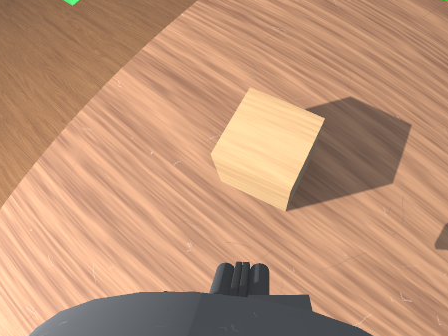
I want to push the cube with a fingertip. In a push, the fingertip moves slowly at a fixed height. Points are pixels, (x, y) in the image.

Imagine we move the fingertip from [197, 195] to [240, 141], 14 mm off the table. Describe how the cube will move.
It slides, and turns clockwise by about 30° (seen from above).

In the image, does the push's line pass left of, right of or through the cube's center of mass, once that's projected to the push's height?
Left of it

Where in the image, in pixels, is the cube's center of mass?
[268, 152]

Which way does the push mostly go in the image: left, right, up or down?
up
